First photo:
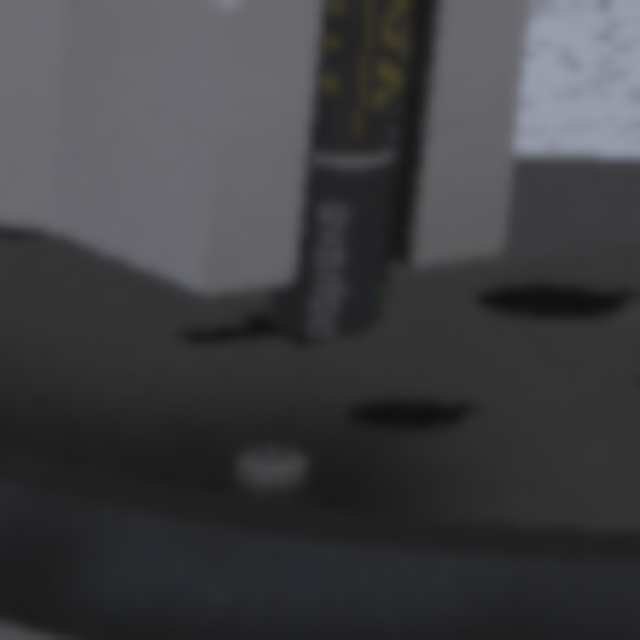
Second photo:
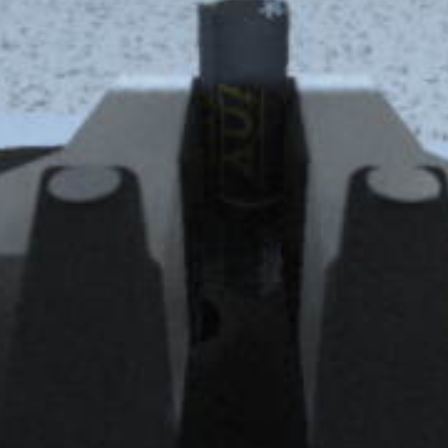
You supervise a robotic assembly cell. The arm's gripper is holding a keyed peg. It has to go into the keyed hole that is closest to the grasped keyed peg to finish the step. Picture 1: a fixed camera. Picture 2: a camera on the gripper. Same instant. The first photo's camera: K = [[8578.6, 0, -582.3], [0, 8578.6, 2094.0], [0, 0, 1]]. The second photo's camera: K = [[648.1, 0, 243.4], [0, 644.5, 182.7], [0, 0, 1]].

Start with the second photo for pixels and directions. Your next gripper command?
Swing the keyed peg's back end 4 degrees toward the camera, pivoting on its tip. Turn it 8 degrees clockwise, as seen from its back end. Move the keyed peg 8 mm left and 1 mm away from the camera. Then slide it straight in.
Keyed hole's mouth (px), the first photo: [405, 413]
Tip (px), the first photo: [321, 322]
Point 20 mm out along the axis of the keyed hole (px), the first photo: [421, 134]
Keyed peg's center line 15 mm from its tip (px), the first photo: [342, 113]
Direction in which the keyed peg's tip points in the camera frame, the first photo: [-0.05, 0.87, 0.49]
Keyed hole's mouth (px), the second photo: [187, 317]
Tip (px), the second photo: [248, 276]
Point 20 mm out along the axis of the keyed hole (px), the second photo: [179, 189]
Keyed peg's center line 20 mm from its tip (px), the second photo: [249, 126]
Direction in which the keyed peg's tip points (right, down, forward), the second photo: [0.00, 0.86, 0.52]
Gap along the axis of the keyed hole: 7 mm
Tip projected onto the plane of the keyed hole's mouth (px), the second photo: [248, 319]
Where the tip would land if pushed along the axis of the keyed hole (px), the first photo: [315, 425]
